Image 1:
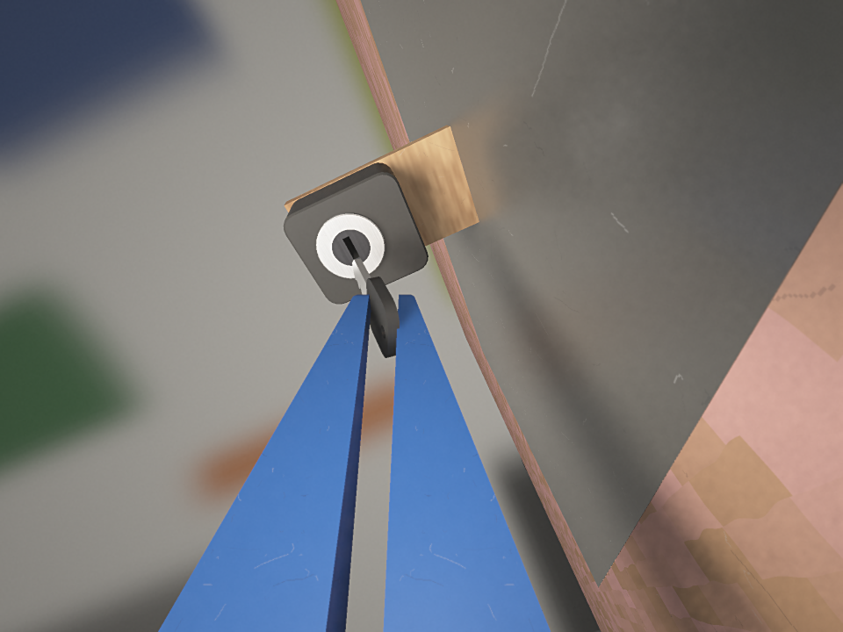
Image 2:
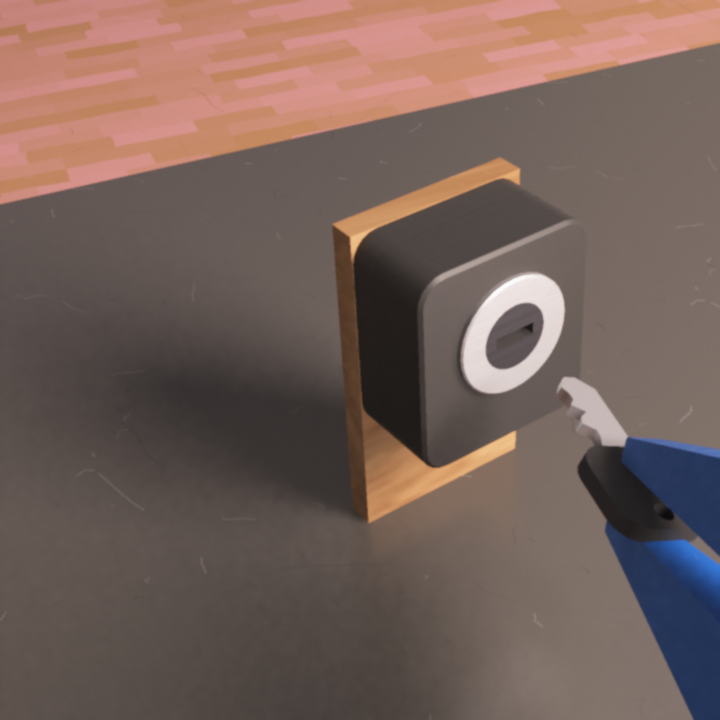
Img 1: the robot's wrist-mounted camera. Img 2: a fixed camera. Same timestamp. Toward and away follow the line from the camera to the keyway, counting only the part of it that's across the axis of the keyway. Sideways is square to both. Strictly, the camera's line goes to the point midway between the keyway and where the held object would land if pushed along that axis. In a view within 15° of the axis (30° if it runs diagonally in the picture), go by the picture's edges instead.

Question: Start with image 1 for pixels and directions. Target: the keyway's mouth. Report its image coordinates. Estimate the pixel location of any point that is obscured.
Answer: (351, 248)
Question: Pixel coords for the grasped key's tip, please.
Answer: (355, 265)
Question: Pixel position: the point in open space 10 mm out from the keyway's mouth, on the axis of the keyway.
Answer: (351, 257)
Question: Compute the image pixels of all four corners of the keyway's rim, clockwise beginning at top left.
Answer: (342, 239), (348, 236), (359, 256), (353, 259)
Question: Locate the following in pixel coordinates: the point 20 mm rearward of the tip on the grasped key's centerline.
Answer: (372, 298)
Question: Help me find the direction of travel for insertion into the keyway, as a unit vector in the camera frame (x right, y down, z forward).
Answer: [-0.16, -0.53, 0.83]
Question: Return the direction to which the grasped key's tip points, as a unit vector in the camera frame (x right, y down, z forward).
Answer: [-0.38, -0.63, 0.68]
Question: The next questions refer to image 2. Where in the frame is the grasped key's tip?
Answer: (566, 382)
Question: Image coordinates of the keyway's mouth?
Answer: (514, 336)
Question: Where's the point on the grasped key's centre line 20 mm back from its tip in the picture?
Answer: (616, 455)
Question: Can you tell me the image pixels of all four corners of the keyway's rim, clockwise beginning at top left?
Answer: (496, 339), (533, 322), (532, 333), (496, 350)
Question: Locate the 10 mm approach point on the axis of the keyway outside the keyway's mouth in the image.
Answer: (548, 359)
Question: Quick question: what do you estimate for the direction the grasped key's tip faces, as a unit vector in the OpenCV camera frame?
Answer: [-0.35, -0.65, 0.67]
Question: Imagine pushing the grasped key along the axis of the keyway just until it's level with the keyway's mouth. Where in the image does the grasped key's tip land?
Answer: (511, 342)
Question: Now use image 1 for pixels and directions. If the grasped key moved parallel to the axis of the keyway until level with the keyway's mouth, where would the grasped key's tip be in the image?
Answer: (354, 248)
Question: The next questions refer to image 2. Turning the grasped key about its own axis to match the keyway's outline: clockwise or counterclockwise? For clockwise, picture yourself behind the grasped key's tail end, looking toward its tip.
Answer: counterclockwise
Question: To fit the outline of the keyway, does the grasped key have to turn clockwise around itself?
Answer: no
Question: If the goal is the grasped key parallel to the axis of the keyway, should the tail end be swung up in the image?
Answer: yes
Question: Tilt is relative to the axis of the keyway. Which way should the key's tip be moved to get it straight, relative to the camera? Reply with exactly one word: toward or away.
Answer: toward
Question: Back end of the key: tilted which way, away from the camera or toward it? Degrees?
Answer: Toward the camera, 2.9°
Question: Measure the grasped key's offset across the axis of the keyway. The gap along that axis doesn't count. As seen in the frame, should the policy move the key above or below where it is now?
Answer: Above
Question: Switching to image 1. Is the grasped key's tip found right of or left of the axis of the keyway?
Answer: right
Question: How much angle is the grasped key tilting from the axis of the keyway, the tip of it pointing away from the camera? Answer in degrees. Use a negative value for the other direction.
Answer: -9.0
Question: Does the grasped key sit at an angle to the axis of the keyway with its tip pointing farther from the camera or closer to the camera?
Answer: closer
